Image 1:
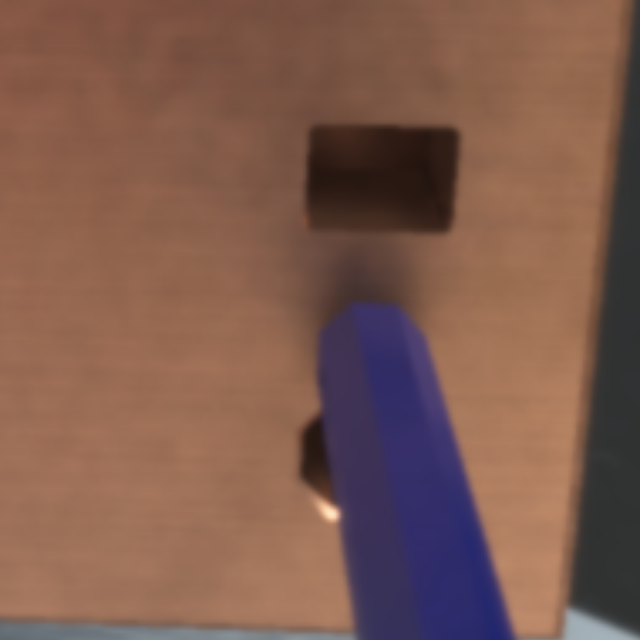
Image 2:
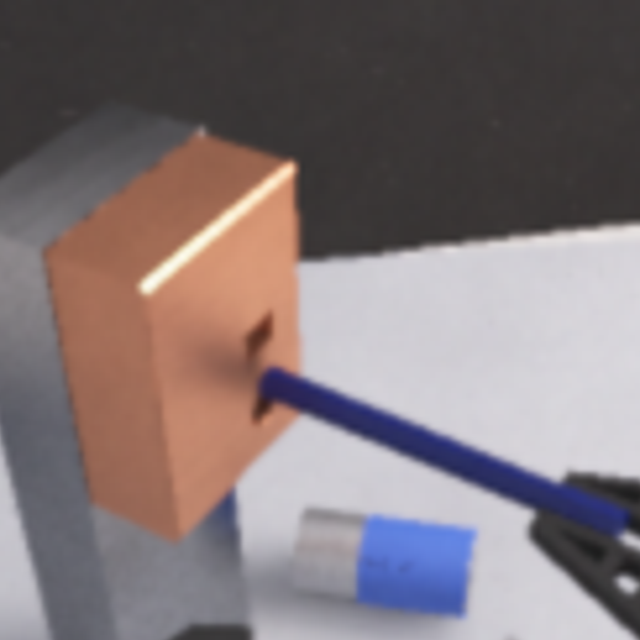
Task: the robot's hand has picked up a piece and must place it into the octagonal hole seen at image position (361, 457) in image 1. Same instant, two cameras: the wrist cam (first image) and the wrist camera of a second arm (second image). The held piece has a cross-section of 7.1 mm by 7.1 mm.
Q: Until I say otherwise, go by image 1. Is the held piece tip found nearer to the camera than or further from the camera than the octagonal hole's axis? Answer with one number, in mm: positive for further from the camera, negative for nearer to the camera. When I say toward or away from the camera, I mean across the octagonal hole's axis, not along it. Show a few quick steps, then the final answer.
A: Image 1: leading end at [370, 355], octagonal hole at [361, 457]
Image 2: leading end at [268, 381], octagonal hole at [264, 406]
Let g be the gap along the axis, d the offset away from image 1's camera, and s the offset to the right in image 1
s ≈ 2.0 mm
In image 1 it looks -6.6 mm out along the axis: 0.34 g + 0.94 d - 0.02 s = -6.6
In image 2 it looks -1.4 mm out along the axis: 0.89 g + 0.41 d + 0.21 s = -1.4
Solving: g = 1.4 mm, d = -7.5 mm
=> -7.5
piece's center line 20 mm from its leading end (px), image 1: [392, 454]
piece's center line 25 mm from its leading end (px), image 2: [370, 423]
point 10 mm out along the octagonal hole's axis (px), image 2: [303, 422]
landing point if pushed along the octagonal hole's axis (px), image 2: [262, 378]
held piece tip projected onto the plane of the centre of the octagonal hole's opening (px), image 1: [368, 349]
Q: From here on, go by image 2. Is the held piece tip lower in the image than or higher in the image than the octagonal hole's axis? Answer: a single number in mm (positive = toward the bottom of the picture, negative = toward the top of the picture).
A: -5.2
